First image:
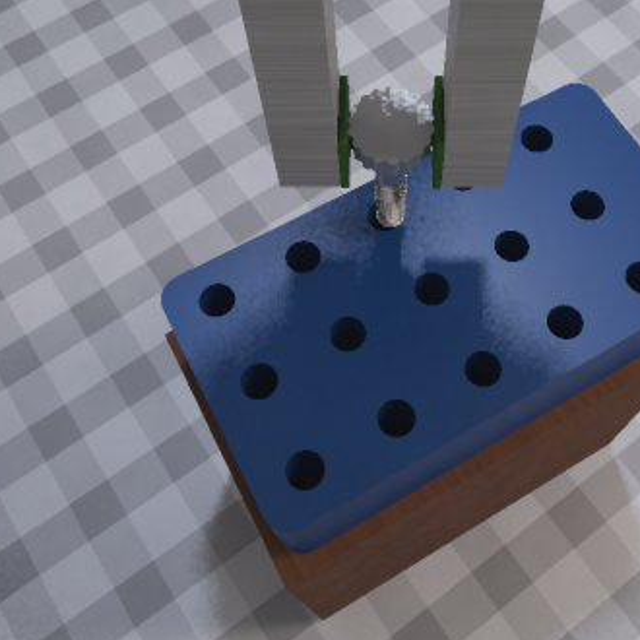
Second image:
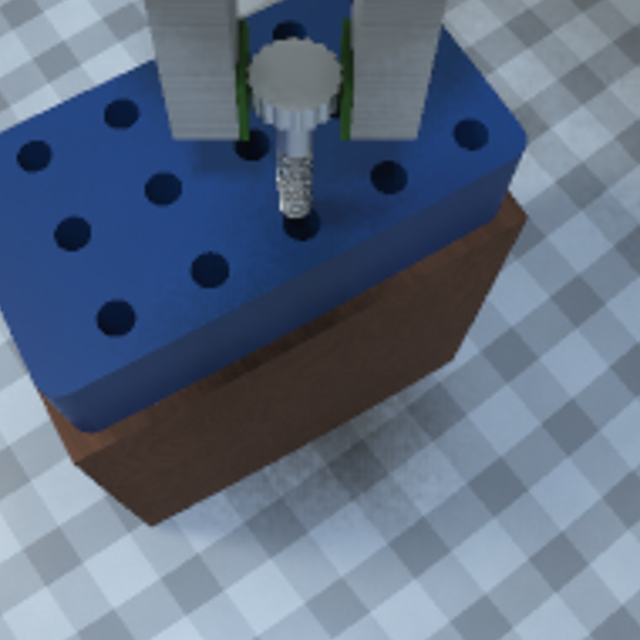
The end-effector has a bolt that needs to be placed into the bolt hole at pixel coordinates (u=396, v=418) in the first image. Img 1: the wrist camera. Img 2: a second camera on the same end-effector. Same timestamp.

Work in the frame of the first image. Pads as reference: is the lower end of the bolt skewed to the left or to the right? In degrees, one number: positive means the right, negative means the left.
0
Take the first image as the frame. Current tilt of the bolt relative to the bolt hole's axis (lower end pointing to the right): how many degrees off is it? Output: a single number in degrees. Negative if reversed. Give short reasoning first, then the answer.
Lower end at (390, 214)
30 mm back along its center line: (391, 147)
If it were straight, that would be at (390, 134)
The difference has a component of 0.6 px to the right
At about 5.77 px/mm, that's 0.6 / 5.77 = 0.1 mm
Its rear end leans asin(0.1 / 30) = 0° that way
Answer: 0
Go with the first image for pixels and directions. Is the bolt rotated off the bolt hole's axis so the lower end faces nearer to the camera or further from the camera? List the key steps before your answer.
Lower end at (390, 214)
30 mm back along its center line: (391, 147)
If it were straight, that would be at (390, 134)
The difference has a component of 12.9 px nearer to the camera
At about 4.89 px/mm, that's 12.9 / 4.89 = 2.6 mm
Its rear end leans asin(2.6 / 30) = 5° that way, so its lower end points further from the camera
Answer: further
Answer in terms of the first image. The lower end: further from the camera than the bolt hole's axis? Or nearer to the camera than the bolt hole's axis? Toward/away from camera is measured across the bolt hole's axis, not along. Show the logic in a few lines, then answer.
The first image: lower end at (390, 214), bolt hole at (396, 418)
The second image: lower end at (295, 204), bolt hole at (289, 34)
Let g be the gap along the axis, d the offset away from the first image's camera, and s the offset to the right in the first image
s ≈ -1.5 mm
In the first image it looks 40.4 mm out along the axis: 0.25 g + 0.97 d + 0.02 s = 40.4
In the second image it looks -30.9 mm out along the axis: 0.58 g - 0.81 d + 0.01 s = -30.9
Solving: g = 3.6 mm, d = 40.7 mm
Answer: further
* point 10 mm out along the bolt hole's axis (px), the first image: (396, 403)
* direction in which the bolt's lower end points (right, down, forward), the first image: [-0.01, 0.38, 0.92]
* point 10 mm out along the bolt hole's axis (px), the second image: (289, 5)
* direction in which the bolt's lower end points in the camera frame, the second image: [0.00, 0.54, 0.84]
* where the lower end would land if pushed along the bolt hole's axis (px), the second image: (295, 213)
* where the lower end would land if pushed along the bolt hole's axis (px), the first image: (390, 223)
